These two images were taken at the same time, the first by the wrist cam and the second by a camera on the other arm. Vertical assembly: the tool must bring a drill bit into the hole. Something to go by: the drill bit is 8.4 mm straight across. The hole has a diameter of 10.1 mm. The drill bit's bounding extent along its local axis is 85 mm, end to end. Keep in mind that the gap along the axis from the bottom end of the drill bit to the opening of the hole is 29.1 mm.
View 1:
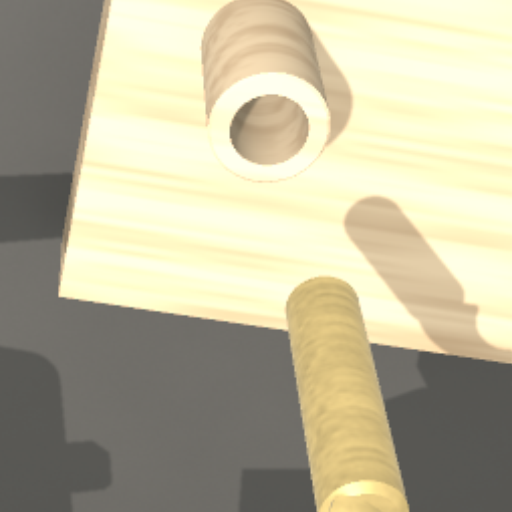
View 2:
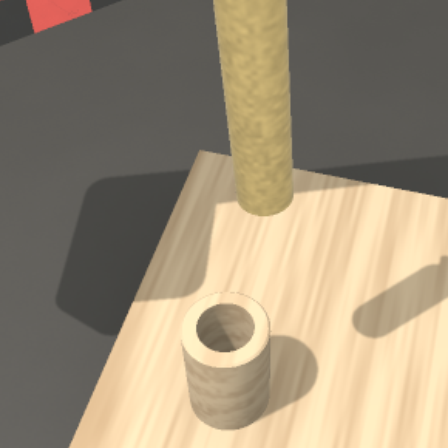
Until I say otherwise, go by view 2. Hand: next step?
Swing the drill bit's tail end 3° right, pivoting on its leading end. Shift the drill bit 6.9 mm left and 3.5 mm towards the camera. Then push it straight in.
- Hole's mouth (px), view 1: [269, 130]
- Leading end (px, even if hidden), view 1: [321, 303]
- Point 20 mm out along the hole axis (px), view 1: [281, 213]
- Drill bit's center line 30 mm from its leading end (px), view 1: [353, 467]
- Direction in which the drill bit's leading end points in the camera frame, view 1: [0.00, -0.59, 0.81]
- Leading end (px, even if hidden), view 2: [265, 198]
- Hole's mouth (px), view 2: [225, 327]
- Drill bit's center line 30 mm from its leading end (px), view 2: [252, 27]
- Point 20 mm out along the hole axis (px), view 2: [220, 256]
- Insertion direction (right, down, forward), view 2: [-0.06, 0.61, 0.79]
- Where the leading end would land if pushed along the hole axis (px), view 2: [264, 309]
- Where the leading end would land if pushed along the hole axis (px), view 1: [298, 175]

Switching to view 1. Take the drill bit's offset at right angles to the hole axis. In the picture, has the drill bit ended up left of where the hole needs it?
No

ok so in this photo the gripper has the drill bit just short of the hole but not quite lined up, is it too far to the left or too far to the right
too far to the right
